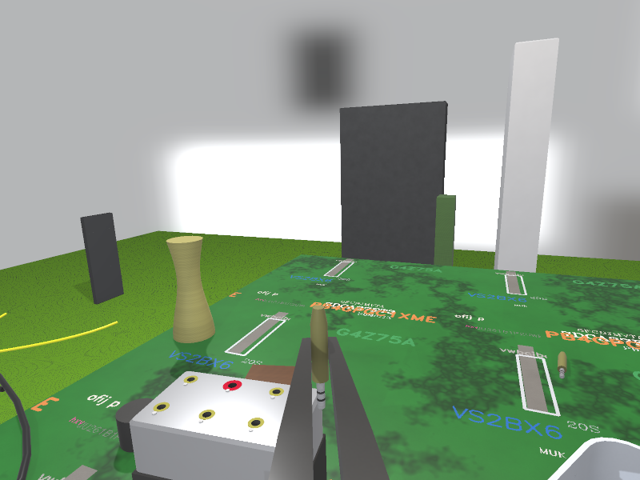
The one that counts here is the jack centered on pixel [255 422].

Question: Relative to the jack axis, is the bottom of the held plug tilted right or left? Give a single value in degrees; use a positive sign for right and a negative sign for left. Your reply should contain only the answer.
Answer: 0.1
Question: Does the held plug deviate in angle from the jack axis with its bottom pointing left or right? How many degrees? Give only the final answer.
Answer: right, 0.1°
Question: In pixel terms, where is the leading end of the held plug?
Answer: (321, 407)
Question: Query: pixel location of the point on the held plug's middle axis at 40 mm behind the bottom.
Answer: (318, 321)
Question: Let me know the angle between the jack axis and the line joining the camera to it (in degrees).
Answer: 53.9°
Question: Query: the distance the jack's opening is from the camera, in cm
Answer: 19.0 cm
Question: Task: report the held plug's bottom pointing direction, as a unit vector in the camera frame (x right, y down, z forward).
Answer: [0.02, 0.97, 0.23]
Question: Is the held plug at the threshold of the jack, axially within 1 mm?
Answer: no
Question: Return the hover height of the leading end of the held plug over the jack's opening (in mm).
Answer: 6.0 mm
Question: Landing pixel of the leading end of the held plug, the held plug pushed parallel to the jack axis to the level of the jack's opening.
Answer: (321, 420)
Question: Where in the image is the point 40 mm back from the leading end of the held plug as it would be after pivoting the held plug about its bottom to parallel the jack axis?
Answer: (318, 321)
